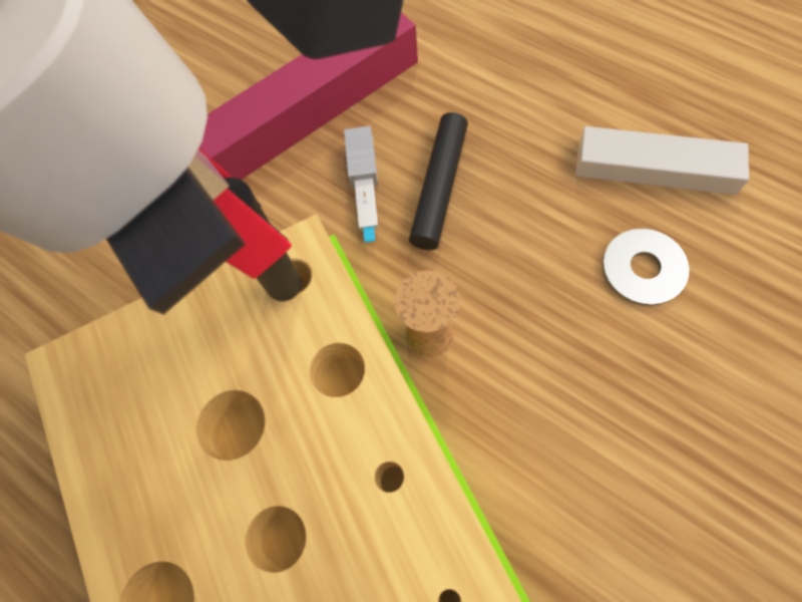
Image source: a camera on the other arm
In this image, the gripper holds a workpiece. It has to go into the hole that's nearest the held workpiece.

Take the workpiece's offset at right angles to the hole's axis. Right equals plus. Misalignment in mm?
-3.2 mm
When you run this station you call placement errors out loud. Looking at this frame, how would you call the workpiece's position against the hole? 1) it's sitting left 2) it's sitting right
1
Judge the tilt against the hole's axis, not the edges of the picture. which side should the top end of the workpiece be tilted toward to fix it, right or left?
left
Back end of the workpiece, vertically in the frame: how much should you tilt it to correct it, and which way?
3°, up
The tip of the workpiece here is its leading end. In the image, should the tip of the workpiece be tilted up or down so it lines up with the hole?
down
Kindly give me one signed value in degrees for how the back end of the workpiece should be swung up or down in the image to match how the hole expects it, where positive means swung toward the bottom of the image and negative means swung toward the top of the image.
-3°
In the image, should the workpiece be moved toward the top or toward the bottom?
Top
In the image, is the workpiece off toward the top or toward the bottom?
Bottom
